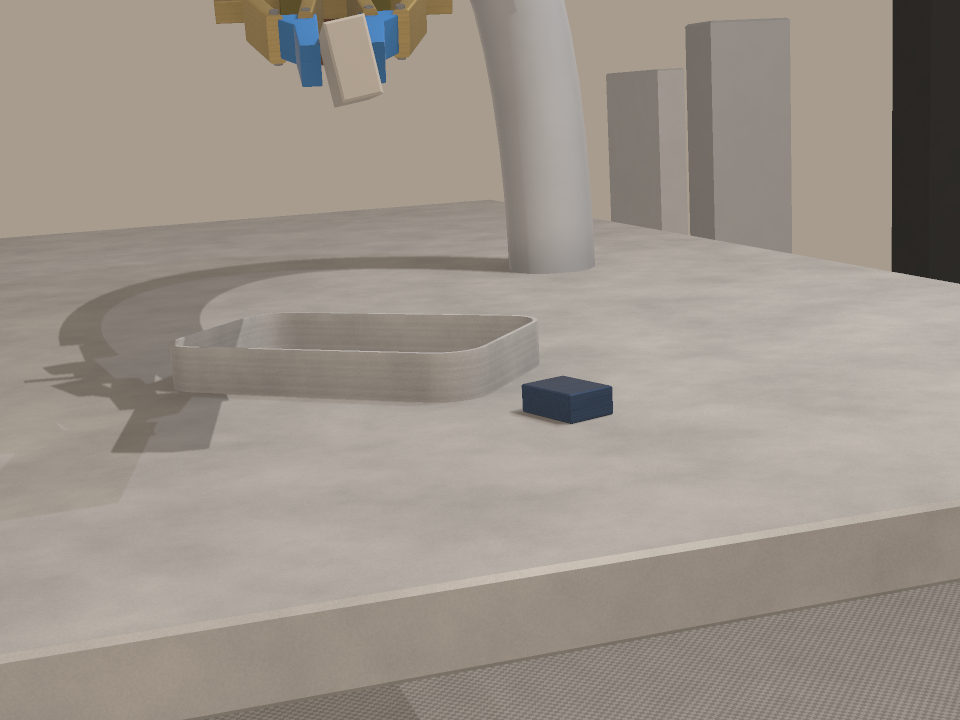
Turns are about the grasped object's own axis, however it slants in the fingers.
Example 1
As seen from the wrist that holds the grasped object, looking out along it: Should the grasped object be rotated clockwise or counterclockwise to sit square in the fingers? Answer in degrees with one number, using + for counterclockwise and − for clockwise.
+10

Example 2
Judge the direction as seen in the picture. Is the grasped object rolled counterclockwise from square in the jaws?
Yes

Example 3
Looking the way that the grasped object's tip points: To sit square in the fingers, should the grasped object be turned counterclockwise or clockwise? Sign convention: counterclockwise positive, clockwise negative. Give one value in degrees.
+10
